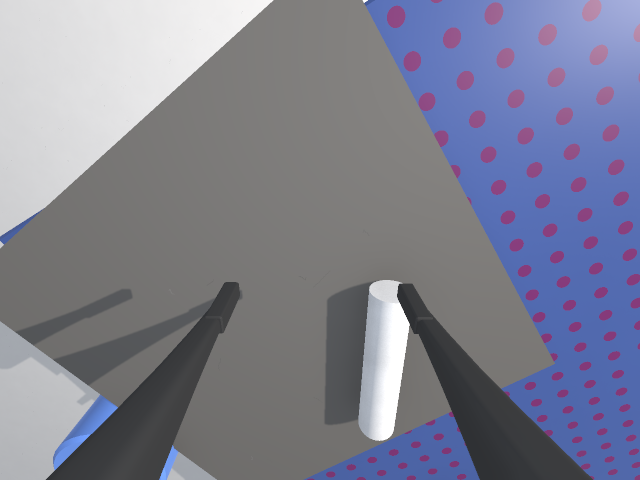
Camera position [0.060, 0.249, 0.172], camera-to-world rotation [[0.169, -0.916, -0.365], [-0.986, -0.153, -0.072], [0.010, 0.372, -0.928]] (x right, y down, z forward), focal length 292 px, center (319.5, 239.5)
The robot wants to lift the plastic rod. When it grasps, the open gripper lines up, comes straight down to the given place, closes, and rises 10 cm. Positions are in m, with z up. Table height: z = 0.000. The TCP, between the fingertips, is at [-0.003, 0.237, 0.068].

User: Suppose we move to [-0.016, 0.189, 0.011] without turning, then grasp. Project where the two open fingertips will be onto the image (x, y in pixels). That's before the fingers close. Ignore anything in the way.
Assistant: [339, 269] and [443, 270]

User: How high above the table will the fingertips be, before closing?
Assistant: 0.011 m

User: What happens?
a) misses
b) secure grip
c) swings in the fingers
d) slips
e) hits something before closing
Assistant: a
